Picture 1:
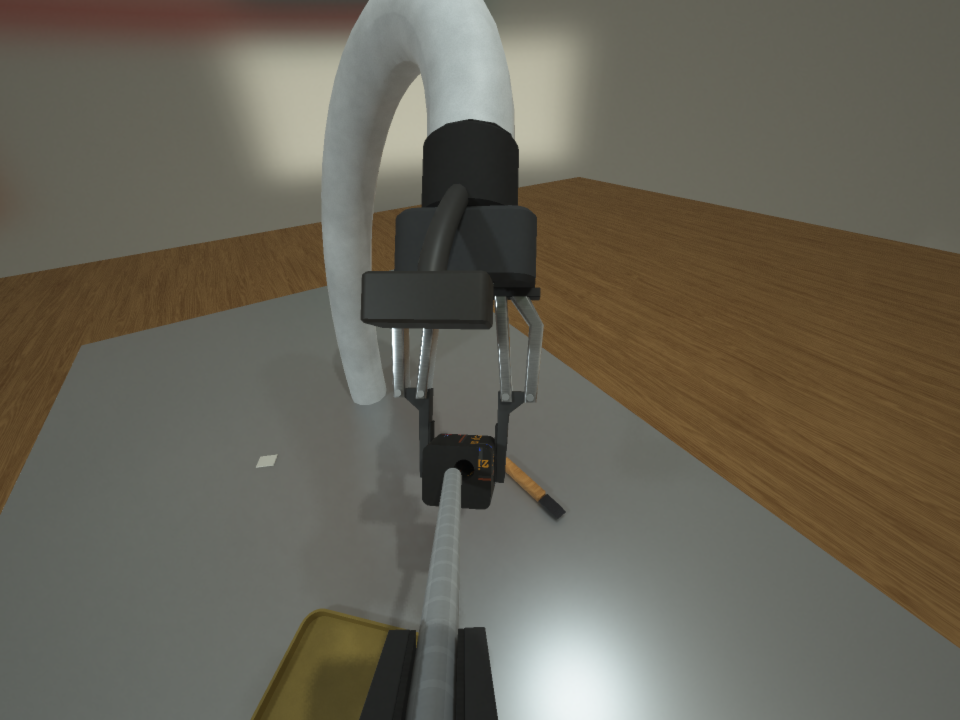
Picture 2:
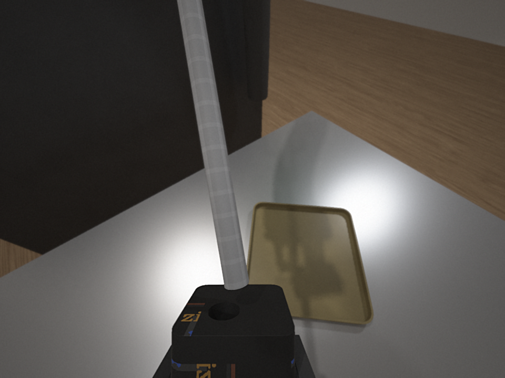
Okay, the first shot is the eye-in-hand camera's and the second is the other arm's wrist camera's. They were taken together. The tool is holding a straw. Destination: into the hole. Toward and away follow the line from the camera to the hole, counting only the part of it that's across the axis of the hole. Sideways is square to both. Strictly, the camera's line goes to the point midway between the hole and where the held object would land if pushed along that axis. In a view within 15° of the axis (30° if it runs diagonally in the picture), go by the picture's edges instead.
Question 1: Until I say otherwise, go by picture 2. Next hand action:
Tilt the straw's tail end 10° right, pivoting on its tip. Shift the straw 5 mm left. Then push it straight in.
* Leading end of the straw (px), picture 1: [452, 476]
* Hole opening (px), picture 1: [463, 469]
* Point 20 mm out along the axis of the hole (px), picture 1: [457, 481]
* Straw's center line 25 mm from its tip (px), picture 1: [451, 492]
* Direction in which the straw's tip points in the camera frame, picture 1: [-0.04, -0.02, 1.00]
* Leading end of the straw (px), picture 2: [236, 283]
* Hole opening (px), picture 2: [224, 310]
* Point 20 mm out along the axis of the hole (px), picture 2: [224, 257]
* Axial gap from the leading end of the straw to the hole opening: 10 mm
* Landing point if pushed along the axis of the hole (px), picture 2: [236, 309]
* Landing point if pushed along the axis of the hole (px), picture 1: [455, 471]
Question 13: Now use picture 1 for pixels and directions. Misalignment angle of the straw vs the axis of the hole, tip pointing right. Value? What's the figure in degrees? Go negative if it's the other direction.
-8
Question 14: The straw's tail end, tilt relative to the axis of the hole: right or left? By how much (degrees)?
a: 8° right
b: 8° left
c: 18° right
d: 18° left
a
